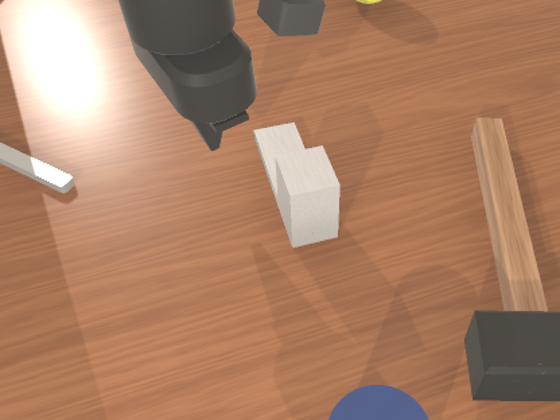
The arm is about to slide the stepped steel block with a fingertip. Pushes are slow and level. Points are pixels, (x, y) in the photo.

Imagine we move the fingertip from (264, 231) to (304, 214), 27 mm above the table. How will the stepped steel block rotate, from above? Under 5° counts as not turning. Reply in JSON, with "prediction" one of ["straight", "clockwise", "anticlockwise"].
{"prediction": "anticlockwise"}
